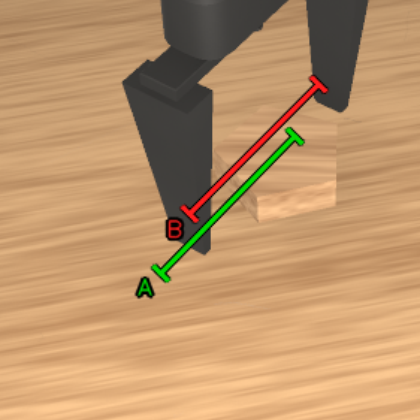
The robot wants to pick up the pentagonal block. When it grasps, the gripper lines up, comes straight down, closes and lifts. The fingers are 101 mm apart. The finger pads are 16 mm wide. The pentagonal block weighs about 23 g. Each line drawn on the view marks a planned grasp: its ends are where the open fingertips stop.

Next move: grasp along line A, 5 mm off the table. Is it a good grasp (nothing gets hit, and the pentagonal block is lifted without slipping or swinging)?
No
